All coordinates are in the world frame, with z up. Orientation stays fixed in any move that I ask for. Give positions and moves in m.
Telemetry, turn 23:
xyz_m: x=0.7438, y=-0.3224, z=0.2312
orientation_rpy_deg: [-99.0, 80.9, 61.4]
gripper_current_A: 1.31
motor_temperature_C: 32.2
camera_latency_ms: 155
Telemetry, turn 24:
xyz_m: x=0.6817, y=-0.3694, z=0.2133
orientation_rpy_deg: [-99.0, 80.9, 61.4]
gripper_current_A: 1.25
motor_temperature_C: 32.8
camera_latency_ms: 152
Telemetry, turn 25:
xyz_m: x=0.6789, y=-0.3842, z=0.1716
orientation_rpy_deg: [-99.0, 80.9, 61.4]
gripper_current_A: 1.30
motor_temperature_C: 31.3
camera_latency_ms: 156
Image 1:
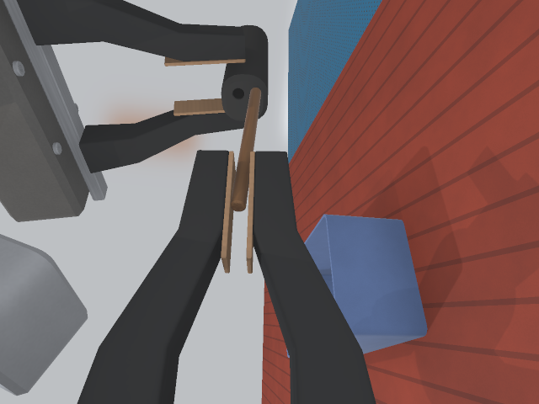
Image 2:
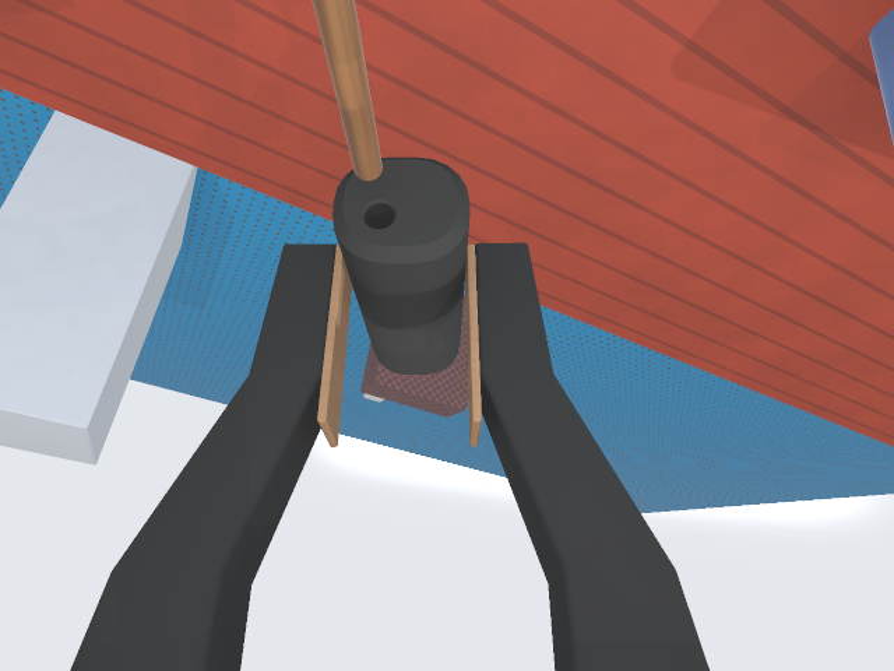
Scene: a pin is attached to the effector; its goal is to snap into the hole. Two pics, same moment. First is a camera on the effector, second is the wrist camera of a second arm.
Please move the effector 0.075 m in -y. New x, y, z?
x=0.6789, y=-0.4592, z=0.1716
